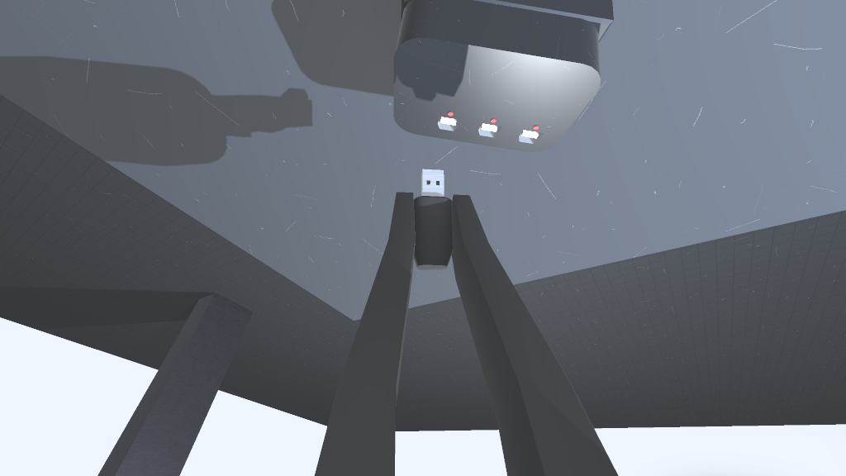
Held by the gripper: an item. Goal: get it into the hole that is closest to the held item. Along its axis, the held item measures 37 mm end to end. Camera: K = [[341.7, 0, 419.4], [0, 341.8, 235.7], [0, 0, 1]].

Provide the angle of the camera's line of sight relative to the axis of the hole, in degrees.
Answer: 52
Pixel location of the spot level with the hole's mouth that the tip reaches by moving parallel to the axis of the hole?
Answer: (439, 121)
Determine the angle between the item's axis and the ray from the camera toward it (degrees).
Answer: 62
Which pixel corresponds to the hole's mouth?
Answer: (447, 124)
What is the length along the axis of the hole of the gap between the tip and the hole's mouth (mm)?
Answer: 24
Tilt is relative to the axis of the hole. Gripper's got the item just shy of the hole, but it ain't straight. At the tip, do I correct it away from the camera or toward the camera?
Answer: Away
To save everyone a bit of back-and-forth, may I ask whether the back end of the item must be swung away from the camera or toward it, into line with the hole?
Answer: Toward
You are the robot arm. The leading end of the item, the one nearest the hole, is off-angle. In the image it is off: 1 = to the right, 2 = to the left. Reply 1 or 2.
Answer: 2
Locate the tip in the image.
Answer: (432, 173)
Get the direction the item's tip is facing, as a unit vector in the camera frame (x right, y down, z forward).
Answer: [0.01, -0.95, 0.30]
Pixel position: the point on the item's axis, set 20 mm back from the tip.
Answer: (432, 222)
